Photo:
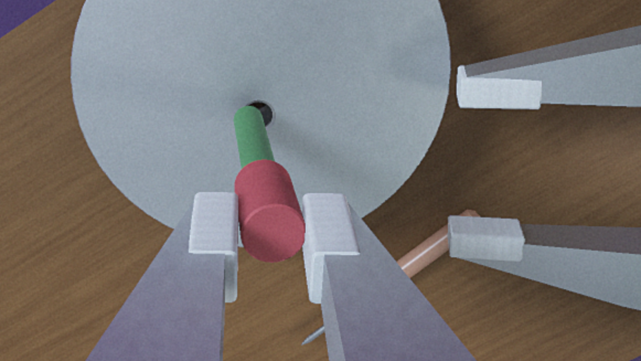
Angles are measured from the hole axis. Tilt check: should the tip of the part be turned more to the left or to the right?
right

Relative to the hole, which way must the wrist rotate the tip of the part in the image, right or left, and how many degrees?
Right, 3 degrees

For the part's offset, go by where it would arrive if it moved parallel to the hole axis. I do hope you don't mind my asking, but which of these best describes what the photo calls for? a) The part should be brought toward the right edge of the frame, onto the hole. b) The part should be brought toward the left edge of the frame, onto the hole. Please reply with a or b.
a

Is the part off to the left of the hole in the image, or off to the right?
It's off to the left.

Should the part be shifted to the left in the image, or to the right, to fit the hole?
It should be shifted to the right.

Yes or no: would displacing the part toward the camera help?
No

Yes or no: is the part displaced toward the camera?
Yes

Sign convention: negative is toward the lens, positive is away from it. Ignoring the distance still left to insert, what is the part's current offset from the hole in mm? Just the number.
-2.0

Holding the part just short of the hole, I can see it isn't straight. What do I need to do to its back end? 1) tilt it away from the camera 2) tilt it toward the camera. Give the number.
1

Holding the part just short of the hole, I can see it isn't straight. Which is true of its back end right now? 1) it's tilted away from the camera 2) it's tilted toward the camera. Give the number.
2
